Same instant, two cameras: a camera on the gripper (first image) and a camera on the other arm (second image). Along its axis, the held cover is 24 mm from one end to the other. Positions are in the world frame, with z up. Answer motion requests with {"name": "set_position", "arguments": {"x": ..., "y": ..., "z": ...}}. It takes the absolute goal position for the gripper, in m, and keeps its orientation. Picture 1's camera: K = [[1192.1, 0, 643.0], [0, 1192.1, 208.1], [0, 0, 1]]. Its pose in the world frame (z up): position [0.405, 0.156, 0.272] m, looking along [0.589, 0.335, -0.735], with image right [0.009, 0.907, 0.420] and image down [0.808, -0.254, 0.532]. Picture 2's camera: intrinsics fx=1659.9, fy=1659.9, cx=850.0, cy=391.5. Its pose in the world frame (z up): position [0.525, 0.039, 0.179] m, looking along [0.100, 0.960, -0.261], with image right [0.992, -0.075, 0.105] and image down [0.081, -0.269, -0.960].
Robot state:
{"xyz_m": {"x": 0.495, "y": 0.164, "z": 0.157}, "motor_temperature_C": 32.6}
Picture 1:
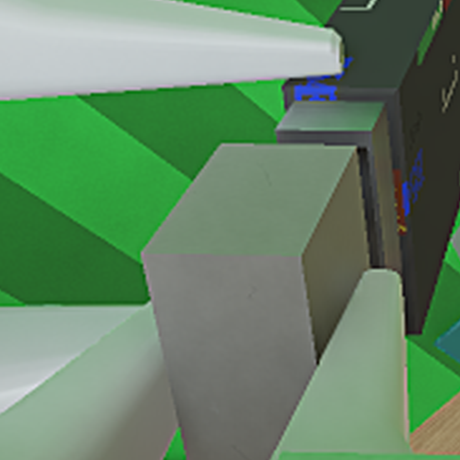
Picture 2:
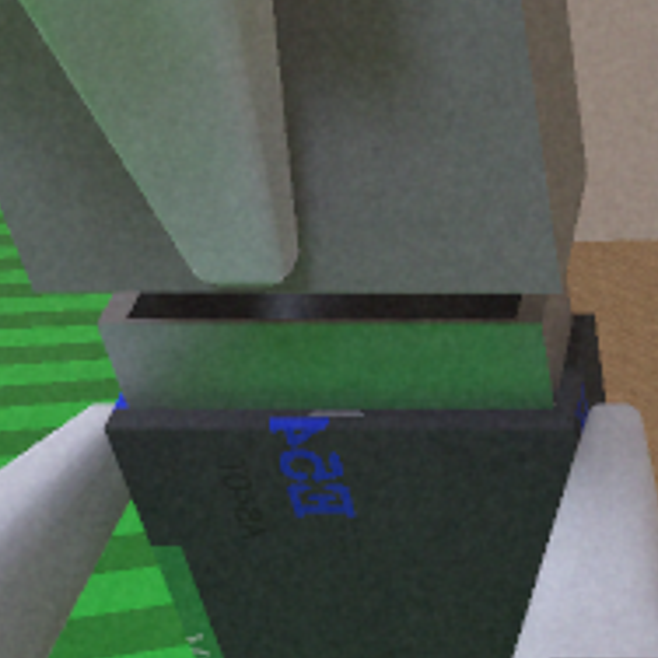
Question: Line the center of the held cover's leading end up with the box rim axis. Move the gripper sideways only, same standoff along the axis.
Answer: {"name": "set_position", "arguments": {"x": 0.494, "y": 0.166, "z": 0.158}}

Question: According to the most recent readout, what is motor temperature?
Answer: 32.6 C

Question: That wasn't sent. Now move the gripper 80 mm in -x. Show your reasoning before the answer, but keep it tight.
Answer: Now at {"x": 0.495, "y": 0.164, "z": 0.157}
Move by {"x": -0.080, "y": 0.000, "z": 0.000}
x: 0.495 - 0.080 = 0.415
y: 0.164 + 0.000 = 0.164
z: 0.157 + 0.000 = 0.157
Answer: {"name": "set_position", "arguments": {"x": 0.415, "y": 0.164, "z": 0.157}}
